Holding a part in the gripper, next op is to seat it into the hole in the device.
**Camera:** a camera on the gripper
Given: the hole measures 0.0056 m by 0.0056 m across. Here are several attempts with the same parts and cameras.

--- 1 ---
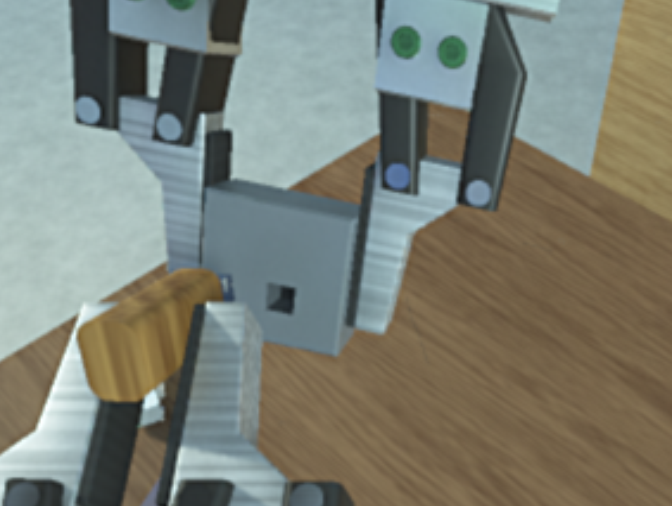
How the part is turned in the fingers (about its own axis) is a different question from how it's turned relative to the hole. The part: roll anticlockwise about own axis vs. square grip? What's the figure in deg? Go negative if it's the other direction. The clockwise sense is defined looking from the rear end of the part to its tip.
0
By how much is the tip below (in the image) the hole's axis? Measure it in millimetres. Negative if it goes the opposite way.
-4
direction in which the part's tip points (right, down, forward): [0.08, -0.41, 0.91]
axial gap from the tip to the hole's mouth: 7 mm

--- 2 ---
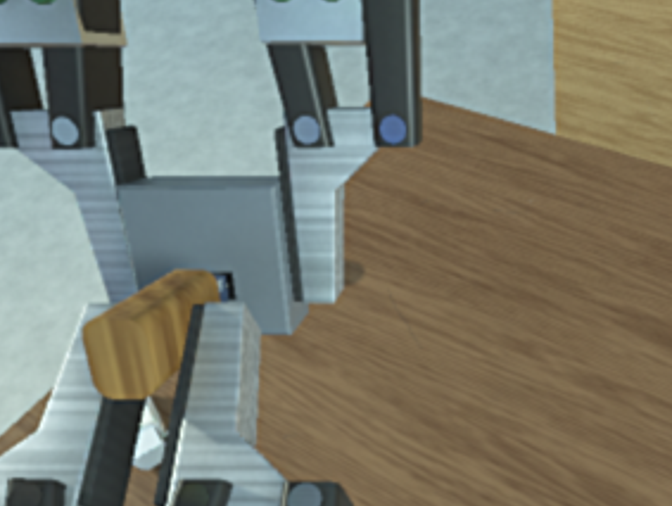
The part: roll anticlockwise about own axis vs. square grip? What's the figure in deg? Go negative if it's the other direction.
0
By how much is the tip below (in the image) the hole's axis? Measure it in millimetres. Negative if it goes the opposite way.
0
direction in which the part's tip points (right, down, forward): [0.02, -0.39, 0.92]
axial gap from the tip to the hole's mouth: 2 mm

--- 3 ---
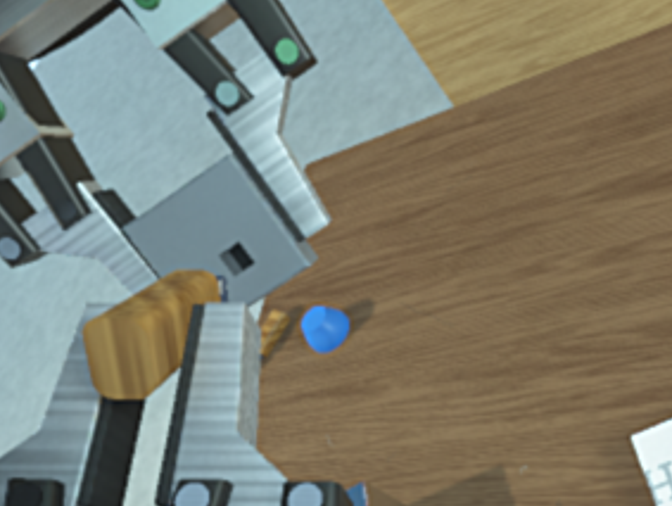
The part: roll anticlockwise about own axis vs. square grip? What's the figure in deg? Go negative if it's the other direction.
-2
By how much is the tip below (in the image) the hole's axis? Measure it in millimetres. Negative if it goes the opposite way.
2
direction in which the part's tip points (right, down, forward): [0.02, -0.39, 0.92]
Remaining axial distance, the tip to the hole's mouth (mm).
Unclear from nearly end-on: probably 16 to 34 mm. A look from the side would settle it.
